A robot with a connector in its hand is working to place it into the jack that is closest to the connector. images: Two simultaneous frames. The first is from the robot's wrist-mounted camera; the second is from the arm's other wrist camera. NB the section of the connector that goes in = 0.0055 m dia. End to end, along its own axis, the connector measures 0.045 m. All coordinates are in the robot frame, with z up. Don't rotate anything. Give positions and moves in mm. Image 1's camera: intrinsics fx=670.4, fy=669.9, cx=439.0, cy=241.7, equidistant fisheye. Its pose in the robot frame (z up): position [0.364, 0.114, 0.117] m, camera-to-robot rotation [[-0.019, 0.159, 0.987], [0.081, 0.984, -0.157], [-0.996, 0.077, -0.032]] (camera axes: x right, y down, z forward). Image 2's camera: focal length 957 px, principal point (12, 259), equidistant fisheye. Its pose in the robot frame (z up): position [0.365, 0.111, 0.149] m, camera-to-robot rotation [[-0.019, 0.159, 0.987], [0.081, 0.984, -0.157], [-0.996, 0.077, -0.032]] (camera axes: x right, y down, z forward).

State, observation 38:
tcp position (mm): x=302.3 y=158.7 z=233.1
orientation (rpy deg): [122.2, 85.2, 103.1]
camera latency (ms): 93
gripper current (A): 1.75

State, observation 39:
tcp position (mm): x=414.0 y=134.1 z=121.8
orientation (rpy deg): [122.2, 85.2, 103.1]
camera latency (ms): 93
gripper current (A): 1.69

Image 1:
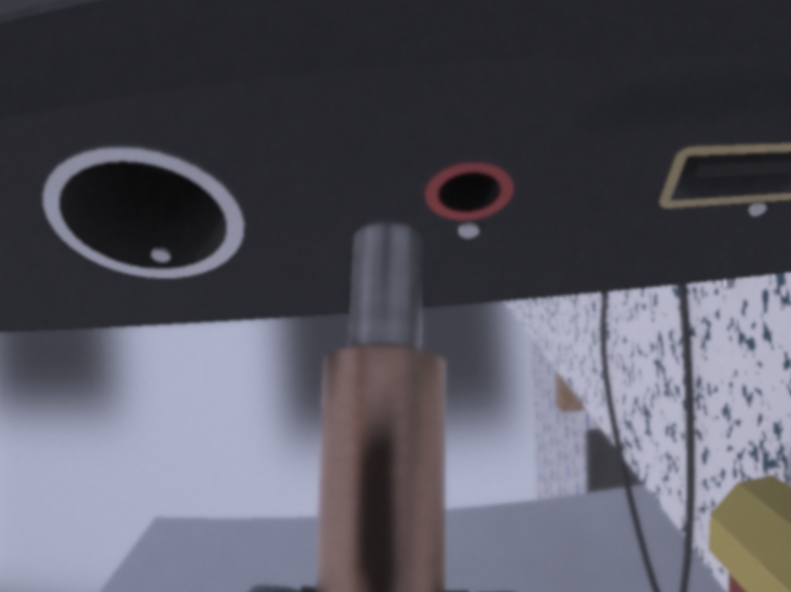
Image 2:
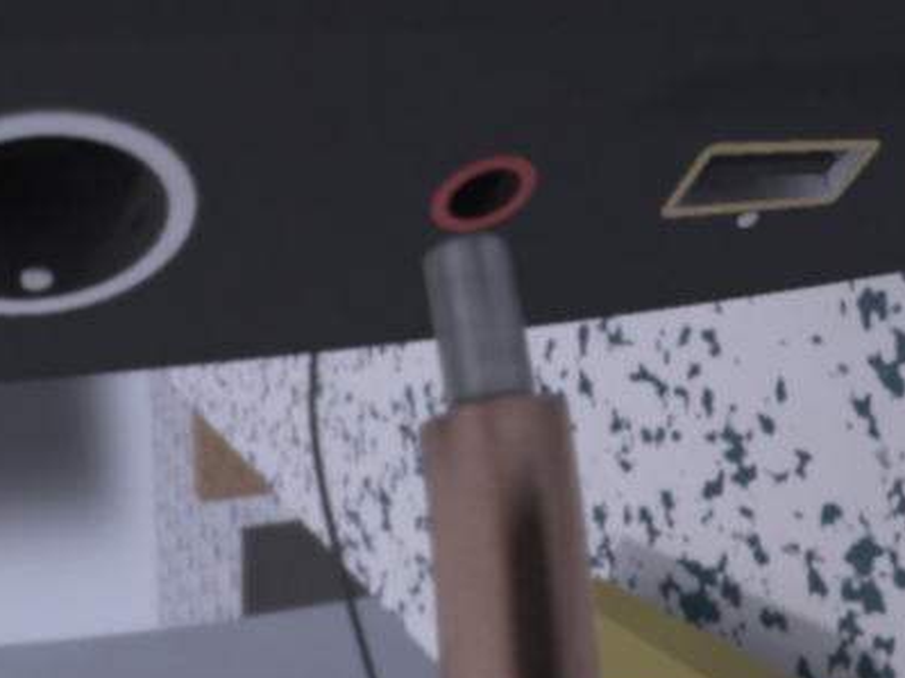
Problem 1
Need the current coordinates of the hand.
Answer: x=414.0 y=134.1 z=121.8
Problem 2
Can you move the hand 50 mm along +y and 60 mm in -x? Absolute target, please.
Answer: x=354.0 y=184.1 z=121.8
